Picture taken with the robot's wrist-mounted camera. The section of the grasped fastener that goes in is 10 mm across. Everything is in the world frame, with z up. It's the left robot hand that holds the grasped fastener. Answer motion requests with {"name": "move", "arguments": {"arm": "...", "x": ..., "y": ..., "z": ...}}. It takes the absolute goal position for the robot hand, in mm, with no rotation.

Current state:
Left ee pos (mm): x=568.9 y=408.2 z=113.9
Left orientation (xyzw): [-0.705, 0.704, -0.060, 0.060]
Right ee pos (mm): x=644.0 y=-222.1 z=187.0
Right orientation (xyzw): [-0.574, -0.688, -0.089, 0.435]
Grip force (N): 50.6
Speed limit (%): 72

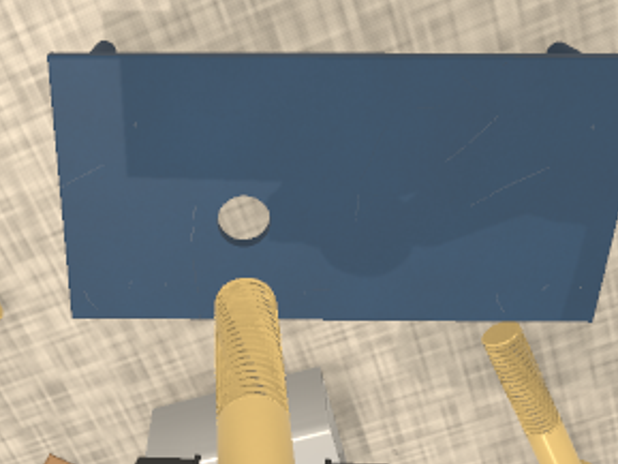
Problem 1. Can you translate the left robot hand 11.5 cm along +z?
{"name": "move", "arguments": {"arm": "left", "x": 568.9, "y": 408.2, "z": 228.9}}
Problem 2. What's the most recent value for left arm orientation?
[-0.705, 0.704, -0.060, 0.060]
